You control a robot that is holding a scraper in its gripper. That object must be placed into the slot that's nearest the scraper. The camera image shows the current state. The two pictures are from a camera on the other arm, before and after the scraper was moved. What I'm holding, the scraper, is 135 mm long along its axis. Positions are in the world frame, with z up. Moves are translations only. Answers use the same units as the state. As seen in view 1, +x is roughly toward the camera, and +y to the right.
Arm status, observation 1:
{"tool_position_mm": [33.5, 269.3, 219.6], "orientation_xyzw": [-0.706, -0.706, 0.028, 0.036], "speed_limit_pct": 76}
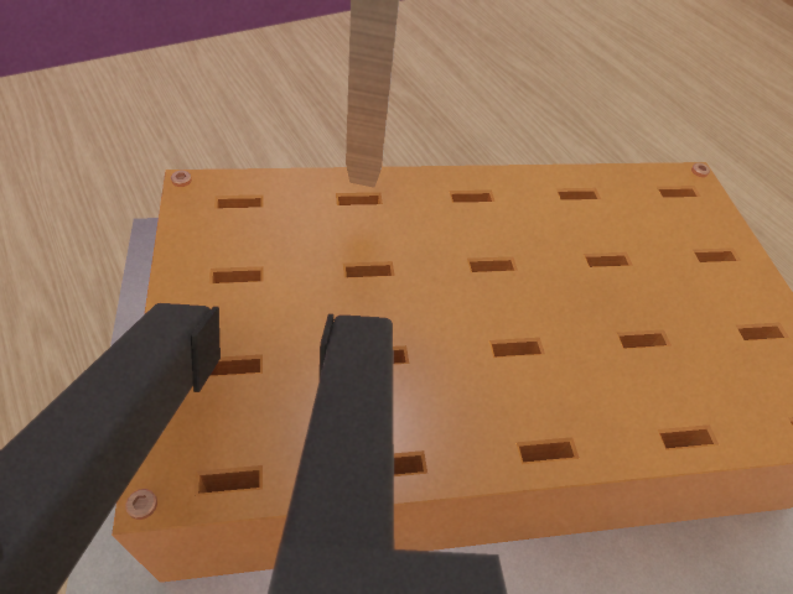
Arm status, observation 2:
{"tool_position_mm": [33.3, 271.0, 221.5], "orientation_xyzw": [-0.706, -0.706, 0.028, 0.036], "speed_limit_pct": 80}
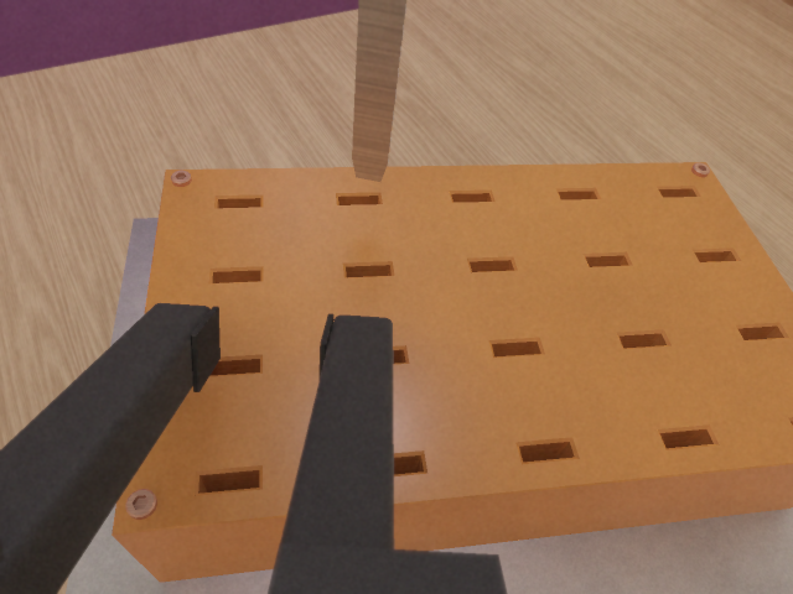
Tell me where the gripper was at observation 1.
[33.5, 269.3, 219.6]

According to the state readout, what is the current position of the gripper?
[33.3, 271.0, 221.5]

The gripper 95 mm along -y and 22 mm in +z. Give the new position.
[33.3, 176.0, 243.5]
